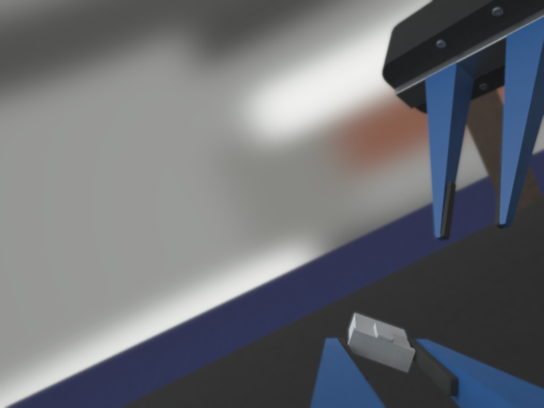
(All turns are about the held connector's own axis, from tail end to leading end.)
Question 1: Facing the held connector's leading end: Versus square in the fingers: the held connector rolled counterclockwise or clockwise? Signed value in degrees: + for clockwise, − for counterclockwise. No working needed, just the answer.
-17

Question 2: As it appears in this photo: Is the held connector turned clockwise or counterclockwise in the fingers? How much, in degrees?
Clockwise, 17 degrees

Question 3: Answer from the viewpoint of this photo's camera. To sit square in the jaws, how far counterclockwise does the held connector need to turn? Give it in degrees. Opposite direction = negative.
+17

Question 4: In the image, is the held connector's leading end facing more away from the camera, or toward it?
Away
